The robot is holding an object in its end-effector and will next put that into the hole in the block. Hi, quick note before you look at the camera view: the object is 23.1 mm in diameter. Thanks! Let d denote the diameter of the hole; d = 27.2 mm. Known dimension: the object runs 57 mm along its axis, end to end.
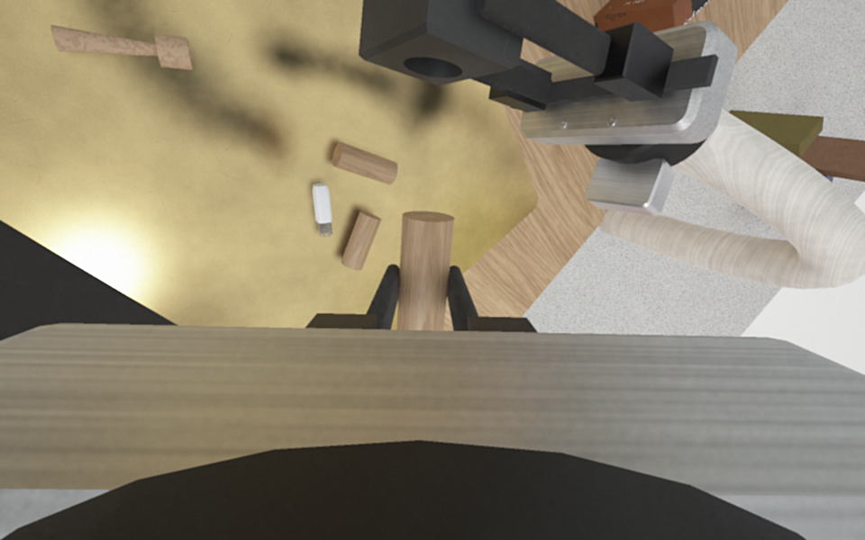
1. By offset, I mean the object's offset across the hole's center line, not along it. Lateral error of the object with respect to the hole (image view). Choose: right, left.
Right

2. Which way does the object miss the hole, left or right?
right

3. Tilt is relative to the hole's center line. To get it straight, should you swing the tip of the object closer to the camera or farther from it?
farther

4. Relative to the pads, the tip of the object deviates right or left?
right

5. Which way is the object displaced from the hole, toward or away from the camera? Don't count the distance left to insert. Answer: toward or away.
toward

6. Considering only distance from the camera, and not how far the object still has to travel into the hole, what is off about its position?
It is too close to the camera

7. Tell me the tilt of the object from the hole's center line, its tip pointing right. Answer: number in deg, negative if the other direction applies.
-3.5
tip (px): (428, 216)
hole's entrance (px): (432, 68)
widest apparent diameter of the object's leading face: 52 px
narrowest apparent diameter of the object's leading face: 10 px
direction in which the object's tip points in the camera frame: [0.08, -0.94, -0.33]
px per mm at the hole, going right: 2.2
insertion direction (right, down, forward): [0.14, -0.97, -0.21]
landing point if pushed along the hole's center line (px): (449, 55)
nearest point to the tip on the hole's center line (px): (414, 211)
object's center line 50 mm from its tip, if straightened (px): (414, 322)
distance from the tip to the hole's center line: 20 mm
